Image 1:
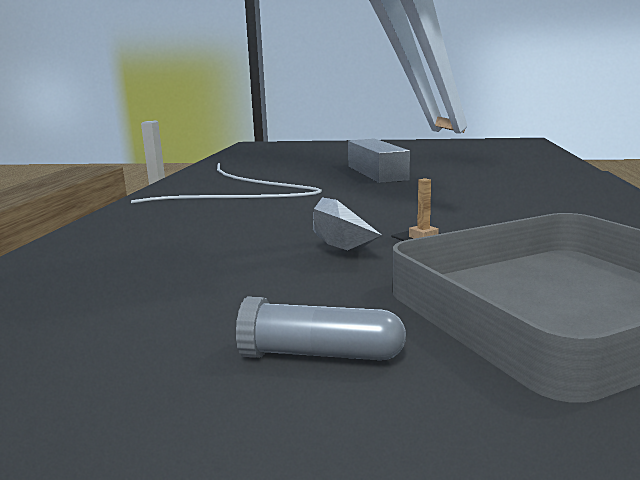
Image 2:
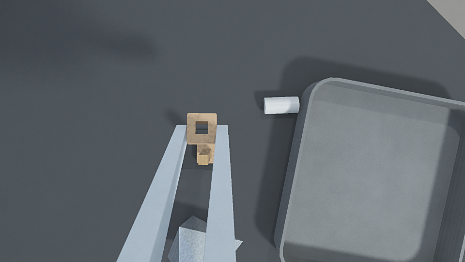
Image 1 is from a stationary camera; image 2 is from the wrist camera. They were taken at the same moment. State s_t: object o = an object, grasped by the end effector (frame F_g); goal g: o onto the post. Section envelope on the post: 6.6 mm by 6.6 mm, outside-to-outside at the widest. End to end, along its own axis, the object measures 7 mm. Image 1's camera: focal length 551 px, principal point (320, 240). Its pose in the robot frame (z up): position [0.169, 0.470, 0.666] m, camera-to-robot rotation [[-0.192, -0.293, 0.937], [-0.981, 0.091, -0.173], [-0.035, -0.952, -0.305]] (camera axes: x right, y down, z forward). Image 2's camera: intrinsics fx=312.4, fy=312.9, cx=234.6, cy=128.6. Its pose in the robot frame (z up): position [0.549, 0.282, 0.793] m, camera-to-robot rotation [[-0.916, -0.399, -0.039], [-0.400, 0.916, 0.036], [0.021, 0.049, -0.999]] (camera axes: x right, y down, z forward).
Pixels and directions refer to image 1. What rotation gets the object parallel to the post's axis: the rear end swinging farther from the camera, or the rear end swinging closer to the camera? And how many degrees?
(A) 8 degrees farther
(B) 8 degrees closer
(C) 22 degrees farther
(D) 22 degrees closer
B
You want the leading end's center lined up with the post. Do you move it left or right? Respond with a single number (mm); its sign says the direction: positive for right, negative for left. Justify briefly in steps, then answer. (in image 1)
Leading end at (449, 129), post at (424, 179)
Gap along the axis ≈ 35.2 mm
Pushed straight on, it lands at (447, 175)
Its miss has a component of 22.8 px right
Scale that way ≈ 1.35 px/mm
Offset = 22.8 / 1.35 = 16.9 mm
Final answer: -16.9
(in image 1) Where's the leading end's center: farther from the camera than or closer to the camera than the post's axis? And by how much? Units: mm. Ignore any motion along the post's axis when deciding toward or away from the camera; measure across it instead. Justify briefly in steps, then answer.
Leading end at (449, 129), post at (424, 179)
Gap along the axis ≈ 35.2 mm
Pushed straight on, it lands at (447, 175)
Its miss has a component of 3.8 px farther from the camera
Scale that way ≈ 0.26 px/mm
Offset = 3.8 / 0.26 = 14.6 mm
Final answer: 14.6 mm farther
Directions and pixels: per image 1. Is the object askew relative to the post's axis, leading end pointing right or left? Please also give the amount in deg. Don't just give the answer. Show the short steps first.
Leading end at (449, 129)
10 mm back along its center line: (453, 116)
If it were straight, that would be at (449, 115)
The difference has a component of 3.4 px right
At about 1.39 px/mm, that's 3.4 / 1.39 = 2.4 mm
Its rear end leans asin(2.4 / 10) = 14° that way, so its leading end points left
Final answer: 14 degrees left
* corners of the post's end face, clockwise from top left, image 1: (418, 179), (424, 178), (431, 179), (424, 180)
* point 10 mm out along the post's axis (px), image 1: (425, 166)
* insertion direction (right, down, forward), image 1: [0.03, 0.95, 0.30]
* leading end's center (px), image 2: (201, 130)
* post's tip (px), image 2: (203, 160)
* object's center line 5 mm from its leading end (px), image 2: (201, 128)
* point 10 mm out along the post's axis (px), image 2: (202, 162)
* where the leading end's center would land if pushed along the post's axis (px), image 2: (206, 127)
